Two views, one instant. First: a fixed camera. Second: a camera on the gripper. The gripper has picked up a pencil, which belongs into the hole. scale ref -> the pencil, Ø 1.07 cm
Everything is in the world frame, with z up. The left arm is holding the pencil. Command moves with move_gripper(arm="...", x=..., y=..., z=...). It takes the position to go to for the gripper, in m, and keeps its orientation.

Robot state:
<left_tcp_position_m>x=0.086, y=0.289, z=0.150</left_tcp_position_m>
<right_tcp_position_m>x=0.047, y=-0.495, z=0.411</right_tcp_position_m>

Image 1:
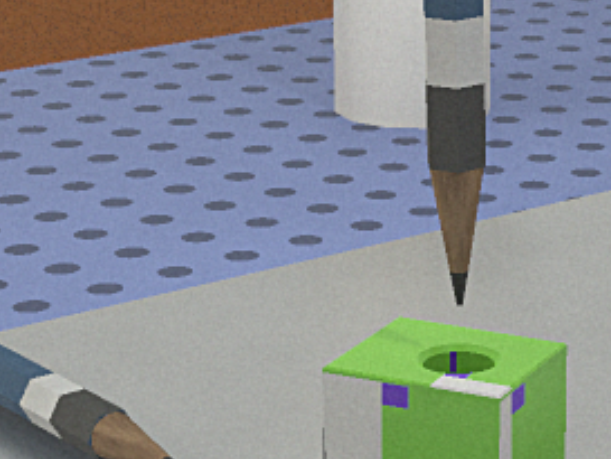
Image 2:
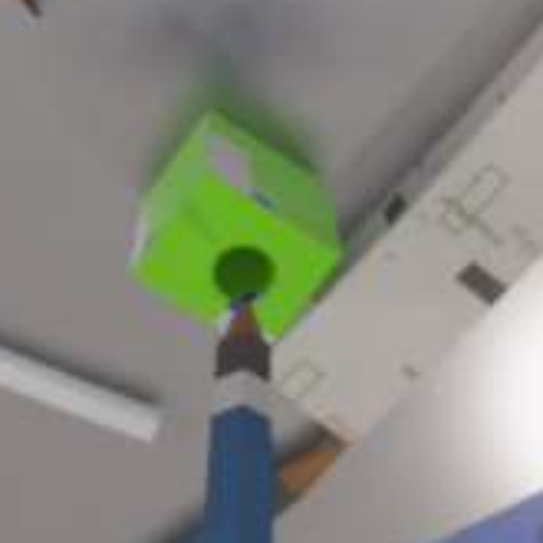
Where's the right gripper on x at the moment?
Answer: 0.047 m

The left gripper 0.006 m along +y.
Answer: move_gripper(arm="left", x=0.086, y=0.295, z=0.150)
